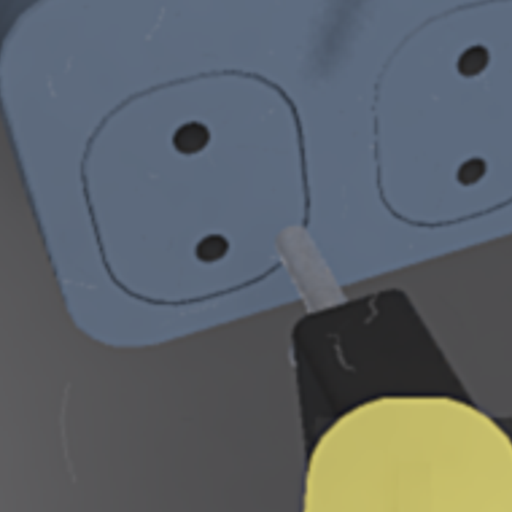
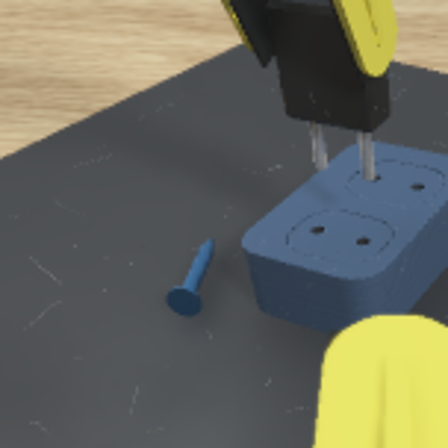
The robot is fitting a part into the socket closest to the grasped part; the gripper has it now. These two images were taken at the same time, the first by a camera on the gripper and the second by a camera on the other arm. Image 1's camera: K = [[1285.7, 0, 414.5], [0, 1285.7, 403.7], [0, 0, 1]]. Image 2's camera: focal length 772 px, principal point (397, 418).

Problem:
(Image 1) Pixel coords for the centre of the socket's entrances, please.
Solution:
(202, 195)
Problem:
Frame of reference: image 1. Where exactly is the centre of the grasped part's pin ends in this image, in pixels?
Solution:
(296, 294)
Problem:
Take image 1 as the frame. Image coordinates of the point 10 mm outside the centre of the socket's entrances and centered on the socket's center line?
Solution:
(225, 240)
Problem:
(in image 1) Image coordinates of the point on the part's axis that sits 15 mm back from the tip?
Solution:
(339, 374)
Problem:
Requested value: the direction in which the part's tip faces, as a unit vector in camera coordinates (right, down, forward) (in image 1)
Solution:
[-0.40, -0.68, 0.61]
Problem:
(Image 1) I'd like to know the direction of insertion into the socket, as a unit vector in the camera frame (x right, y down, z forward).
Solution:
[-0.40, -0.68, 0.61]
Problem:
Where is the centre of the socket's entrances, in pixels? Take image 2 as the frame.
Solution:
(340, 235)
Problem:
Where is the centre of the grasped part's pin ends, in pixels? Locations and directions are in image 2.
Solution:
(345, 173)
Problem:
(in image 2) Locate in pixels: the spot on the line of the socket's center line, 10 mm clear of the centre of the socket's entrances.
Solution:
(336, 210)
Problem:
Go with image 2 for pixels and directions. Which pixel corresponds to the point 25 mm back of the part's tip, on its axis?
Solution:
(335, 99)
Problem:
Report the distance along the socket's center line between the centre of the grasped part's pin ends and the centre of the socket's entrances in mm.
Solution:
21 mm
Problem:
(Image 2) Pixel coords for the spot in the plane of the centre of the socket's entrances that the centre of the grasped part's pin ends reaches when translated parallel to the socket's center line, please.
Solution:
(352, 228)
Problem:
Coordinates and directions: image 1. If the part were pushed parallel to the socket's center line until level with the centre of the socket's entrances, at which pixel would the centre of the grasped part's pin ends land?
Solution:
(242, 195)
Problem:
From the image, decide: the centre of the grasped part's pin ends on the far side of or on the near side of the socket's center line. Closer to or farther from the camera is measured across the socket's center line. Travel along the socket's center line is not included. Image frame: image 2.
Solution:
far side
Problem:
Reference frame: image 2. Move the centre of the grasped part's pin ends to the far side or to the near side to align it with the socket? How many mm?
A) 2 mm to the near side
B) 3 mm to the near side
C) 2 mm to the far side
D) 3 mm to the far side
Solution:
B
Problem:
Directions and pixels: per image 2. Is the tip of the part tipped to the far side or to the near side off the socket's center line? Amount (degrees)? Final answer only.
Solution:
0°
